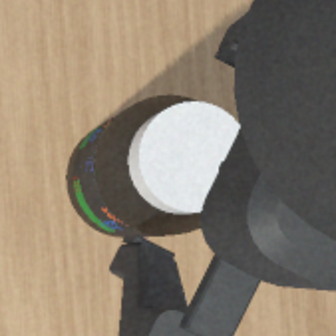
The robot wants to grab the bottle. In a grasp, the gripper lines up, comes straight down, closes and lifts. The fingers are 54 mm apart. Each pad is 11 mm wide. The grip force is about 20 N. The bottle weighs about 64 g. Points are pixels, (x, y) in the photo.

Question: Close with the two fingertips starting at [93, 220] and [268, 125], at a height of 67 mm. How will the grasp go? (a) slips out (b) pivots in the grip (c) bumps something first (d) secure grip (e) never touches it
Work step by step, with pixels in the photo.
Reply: Way in: clear.
The fingers overlap it by 22 mm from their tips.
Width at the pads: 32 mm
Once gripped, the pads press on it about 25° from head-on.
Weight: about 64 g
Center of mass: [151, 170], 3 mm horizontally from the middle of where it's gripped
The pads can hold that.
Answer: d
